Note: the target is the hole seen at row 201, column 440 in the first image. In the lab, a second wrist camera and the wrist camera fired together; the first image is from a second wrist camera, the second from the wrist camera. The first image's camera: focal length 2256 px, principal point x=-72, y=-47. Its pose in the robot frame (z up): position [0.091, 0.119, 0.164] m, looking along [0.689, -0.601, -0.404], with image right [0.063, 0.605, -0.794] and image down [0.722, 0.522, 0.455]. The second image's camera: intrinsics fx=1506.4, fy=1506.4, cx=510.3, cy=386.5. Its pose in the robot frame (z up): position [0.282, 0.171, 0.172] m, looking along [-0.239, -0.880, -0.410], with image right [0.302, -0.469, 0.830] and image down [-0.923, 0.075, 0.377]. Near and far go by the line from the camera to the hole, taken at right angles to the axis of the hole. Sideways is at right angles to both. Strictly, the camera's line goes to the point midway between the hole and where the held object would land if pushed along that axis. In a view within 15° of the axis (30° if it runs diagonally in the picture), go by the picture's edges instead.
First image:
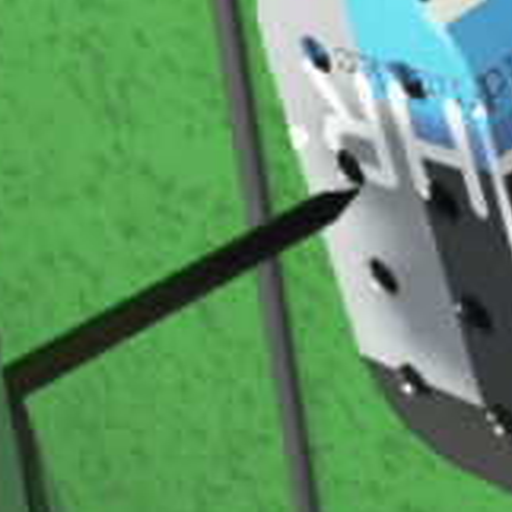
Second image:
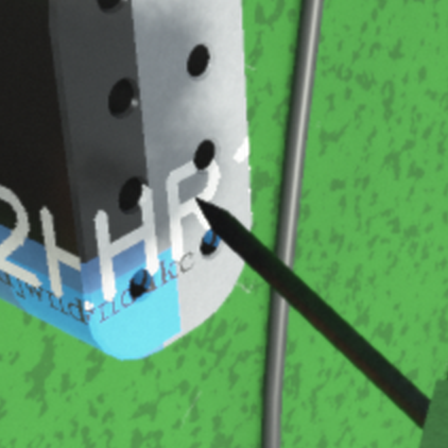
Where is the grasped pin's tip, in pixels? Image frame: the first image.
x=358, y=189

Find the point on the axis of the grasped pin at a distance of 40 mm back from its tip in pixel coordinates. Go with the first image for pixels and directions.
x=46, y=364

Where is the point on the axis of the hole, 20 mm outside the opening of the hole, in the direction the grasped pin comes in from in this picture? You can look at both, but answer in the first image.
x=275, y=318

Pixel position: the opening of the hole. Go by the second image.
x=133, y=195

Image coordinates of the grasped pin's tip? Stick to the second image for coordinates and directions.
x=196, y=198

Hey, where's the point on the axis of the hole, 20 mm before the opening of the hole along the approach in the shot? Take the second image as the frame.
x=266, y=254

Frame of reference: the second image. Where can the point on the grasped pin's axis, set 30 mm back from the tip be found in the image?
x=360, y=353

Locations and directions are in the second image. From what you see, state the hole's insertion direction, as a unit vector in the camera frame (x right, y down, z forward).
[-0.83, -0.38, 0.41]

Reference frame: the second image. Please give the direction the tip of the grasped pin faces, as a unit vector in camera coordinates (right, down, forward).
[-0.68, -0.62, 0.39]

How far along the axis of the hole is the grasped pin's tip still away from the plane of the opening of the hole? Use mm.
3.8 mm

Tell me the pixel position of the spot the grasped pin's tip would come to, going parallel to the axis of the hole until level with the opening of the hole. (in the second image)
x=172, y=187

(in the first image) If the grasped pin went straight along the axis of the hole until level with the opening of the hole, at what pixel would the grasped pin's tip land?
x=388, y=169

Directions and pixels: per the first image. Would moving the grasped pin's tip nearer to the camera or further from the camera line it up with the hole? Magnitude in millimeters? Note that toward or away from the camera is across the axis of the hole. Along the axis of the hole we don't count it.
Nearer, 4.0 mm

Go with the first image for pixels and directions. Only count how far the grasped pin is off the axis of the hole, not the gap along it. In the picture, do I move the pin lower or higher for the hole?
Move it lower in the picture.

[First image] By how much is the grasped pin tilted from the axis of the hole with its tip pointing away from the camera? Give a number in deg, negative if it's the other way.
16

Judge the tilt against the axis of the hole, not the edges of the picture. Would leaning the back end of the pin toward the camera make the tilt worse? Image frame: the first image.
Yes
